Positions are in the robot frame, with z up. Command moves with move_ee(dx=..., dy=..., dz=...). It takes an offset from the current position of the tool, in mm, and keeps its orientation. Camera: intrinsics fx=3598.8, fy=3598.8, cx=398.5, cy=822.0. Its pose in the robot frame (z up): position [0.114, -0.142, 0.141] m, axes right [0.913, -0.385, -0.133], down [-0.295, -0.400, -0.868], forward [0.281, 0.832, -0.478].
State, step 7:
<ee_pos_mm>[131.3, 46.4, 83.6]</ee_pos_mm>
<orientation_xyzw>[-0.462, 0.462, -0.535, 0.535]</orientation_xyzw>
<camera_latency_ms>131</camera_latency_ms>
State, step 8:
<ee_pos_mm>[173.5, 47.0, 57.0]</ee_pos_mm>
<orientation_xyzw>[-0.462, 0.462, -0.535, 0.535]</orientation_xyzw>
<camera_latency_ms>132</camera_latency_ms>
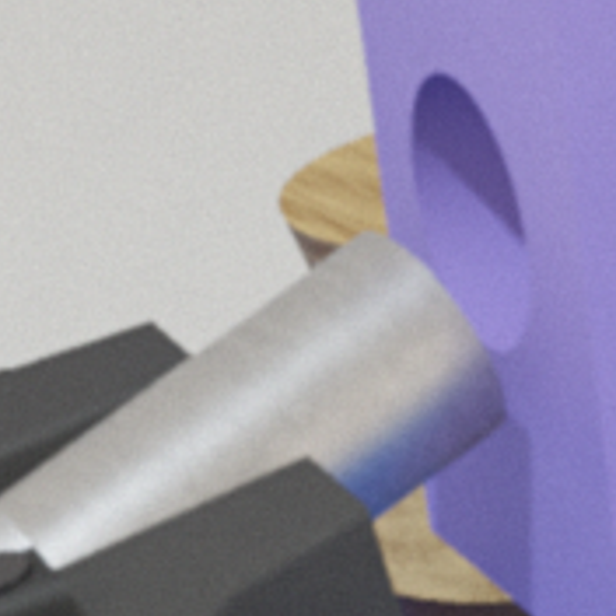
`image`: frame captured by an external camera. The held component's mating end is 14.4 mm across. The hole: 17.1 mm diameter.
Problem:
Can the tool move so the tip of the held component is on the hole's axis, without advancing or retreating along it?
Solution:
move_ee(dx=0.0, dy=0.3, dz=6.5)
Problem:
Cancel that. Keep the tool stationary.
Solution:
move_ee(dx=0.0, dy=0.0, dz=0.0)
